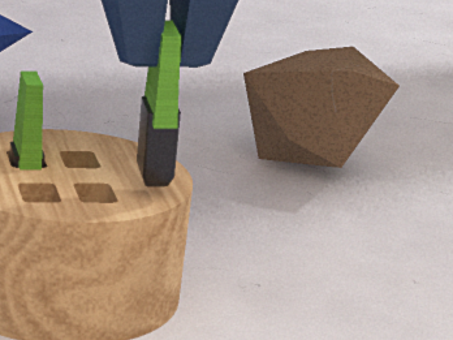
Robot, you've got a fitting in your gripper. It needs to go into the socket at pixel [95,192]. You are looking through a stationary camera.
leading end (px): x=154, y=179
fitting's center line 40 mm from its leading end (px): x=166, y=37
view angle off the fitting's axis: 65°
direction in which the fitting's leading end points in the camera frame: [-0.04, 0.88, 0.47]
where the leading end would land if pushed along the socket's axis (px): x=152, y=193
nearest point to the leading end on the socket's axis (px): x=96, y=178

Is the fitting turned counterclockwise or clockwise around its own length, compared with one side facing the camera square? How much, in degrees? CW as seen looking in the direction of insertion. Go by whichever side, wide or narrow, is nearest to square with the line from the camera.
counterclockwise, 12°

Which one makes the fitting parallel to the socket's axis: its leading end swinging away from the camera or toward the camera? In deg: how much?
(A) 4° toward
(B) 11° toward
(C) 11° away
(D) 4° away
A

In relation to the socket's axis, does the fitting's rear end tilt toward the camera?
yes

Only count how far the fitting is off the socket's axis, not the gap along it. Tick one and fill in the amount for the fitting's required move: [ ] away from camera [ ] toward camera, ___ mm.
Toward camera, 3.4 mm

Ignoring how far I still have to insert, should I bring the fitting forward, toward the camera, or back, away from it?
I should bring it forward.

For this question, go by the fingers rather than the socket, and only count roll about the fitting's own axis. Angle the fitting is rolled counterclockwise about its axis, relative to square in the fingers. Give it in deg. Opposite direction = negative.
-11

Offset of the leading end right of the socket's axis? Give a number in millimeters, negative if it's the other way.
15.4
